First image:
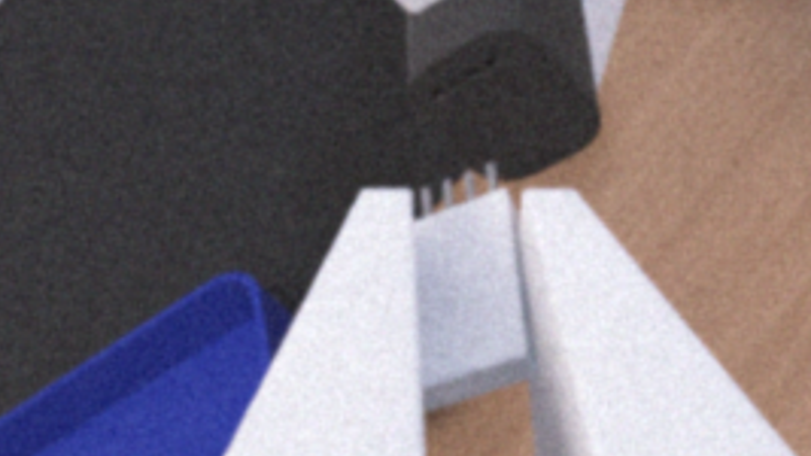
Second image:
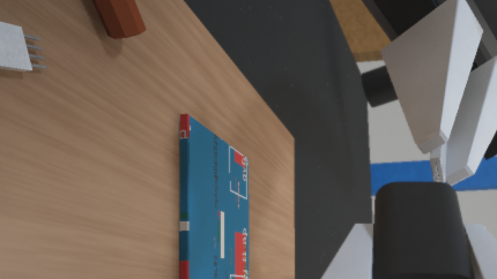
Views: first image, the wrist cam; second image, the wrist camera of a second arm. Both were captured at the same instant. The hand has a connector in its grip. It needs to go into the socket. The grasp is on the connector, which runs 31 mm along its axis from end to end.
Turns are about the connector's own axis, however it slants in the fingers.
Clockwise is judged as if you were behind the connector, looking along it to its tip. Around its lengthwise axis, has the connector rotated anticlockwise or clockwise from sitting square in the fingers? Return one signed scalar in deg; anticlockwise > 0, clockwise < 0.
25
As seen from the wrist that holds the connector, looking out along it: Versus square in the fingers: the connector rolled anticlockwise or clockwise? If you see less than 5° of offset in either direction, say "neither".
anticlockwise
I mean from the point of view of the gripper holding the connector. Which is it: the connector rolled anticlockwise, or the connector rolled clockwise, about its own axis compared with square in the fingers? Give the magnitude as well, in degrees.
anticlockwise, 25°
